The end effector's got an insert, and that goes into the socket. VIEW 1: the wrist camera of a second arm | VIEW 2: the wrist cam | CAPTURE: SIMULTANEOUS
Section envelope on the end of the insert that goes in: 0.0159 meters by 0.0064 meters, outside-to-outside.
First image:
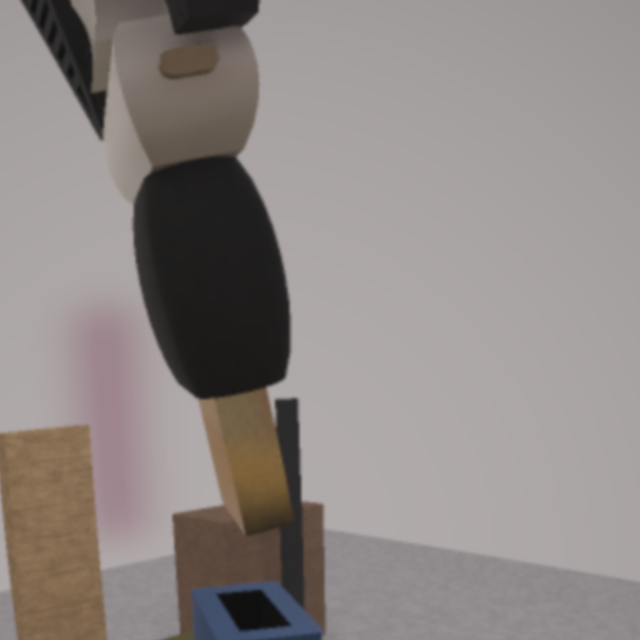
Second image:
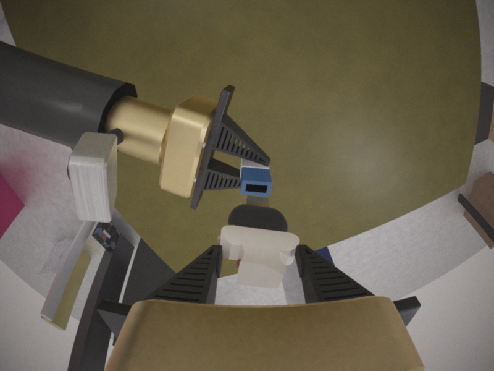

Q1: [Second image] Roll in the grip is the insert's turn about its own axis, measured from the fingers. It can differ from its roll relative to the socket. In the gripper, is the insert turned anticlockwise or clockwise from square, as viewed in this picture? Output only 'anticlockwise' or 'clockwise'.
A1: clockwise
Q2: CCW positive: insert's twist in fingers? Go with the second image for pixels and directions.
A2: -9°
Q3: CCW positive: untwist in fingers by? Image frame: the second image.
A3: +9°
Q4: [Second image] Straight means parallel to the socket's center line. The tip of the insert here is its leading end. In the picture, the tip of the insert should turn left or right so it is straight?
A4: left
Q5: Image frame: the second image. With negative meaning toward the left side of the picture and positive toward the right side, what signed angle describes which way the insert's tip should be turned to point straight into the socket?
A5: -2°
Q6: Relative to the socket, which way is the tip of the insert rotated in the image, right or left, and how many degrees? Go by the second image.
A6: Right, 2 degrees
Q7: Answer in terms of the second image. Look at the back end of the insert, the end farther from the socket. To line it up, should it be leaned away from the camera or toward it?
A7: Away
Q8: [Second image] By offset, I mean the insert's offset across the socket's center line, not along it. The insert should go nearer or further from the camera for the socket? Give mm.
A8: Nearer, 0.8 mm.
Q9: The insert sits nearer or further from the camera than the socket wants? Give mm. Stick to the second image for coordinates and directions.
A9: Further, 0.8 mm.
